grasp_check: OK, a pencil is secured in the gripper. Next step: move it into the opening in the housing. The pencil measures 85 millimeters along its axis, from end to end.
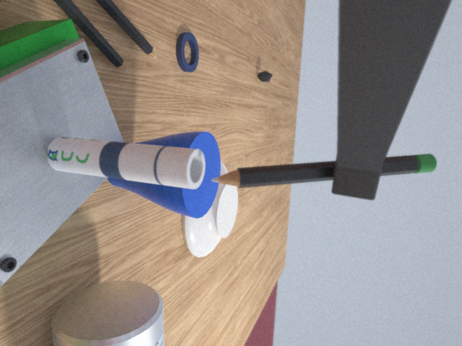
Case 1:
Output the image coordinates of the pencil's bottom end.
[211, 180]

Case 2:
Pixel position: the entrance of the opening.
[196, 169]

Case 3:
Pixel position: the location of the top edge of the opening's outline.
[198, 155]

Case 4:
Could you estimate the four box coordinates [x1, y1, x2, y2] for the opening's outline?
[189, 155, 202, 183]

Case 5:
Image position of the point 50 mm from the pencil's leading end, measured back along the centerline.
[347, 169]

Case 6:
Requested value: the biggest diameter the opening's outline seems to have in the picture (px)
28 px

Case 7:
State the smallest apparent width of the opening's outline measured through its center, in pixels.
12 px

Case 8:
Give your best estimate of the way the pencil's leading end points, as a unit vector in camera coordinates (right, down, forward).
[-0.98, 0.07, -0.18]

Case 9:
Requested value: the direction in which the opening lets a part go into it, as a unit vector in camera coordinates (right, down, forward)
[-0.93, -0.11, 0.35]

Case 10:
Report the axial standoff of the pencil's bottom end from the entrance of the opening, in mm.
4.1 mm

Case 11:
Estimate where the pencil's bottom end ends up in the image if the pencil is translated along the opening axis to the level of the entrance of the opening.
[200, 178]

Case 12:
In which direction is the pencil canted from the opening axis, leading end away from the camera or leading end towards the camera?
Towards

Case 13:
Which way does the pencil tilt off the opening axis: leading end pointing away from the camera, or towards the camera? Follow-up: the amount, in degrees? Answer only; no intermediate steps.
Towards, 31 degrees

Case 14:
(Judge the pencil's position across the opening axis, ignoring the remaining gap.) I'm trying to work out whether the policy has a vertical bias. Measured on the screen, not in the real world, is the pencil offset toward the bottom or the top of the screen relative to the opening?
Bottom

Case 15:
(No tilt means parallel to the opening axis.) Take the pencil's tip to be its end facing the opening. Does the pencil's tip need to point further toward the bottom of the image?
No

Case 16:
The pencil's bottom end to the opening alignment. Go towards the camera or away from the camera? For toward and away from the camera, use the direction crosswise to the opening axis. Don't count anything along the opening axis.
Towards

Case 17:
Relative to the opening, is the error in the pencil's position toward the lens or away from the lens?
Away from the lens
